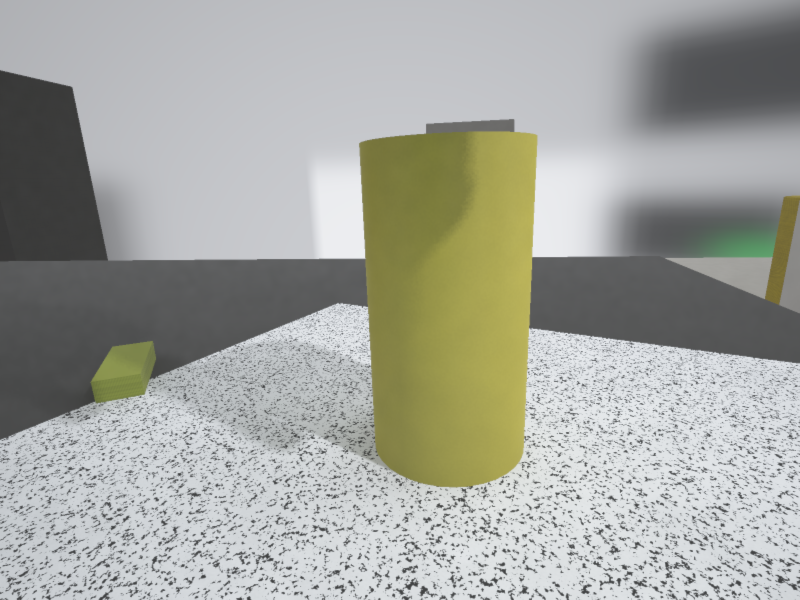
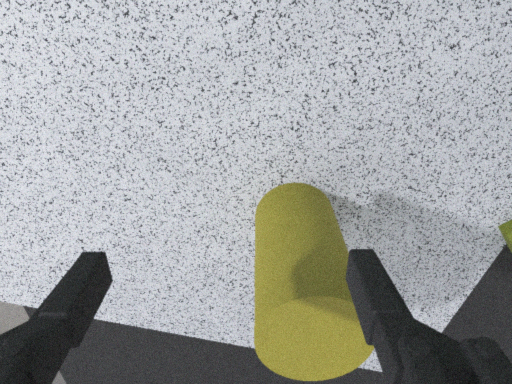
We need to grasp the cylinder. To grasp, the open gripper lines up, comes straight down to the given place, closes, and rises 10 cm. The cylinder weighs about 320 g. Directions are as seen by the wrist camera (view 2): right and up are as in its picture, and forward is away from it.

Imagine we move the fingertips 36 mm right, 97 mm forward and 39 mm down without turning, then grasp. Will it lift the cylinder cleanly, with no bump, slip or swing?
Yes.
